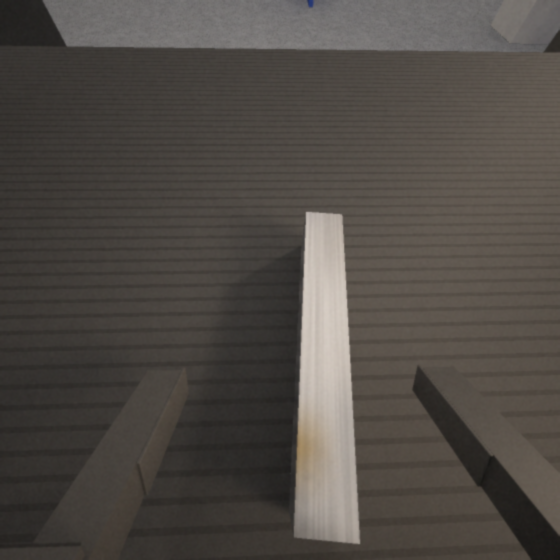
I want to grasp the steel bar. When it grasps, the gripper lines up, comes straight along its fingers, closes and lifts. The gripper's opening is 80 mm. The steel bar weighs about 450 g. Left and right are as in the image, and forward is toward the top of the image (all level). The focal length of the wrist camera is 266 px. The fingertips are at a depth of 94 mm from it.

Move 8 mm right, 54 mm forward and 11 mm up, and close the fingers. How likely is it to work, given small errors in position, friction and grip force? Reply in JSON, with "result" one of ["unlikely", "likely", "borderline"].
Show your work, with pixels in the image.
Open fingertips: (222, 238) and (412, 238)
Their height above the table: 37 mm
Way in: clear.
Between the pads: nothing. They close 7 mm to the side of it.
Answer: {"result": "unlikely"}

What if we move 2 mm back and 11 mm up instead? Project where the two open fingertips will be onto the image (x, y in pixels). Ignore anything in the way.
(176, 379) and (431, 376)

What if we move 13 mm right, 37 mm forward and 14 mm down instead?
(236, 301) and (407, 300)

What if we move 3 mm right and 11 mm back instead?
(191, 416) and (432, 412)

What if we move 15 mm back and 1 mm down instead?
(180, 428) and (424, 424)
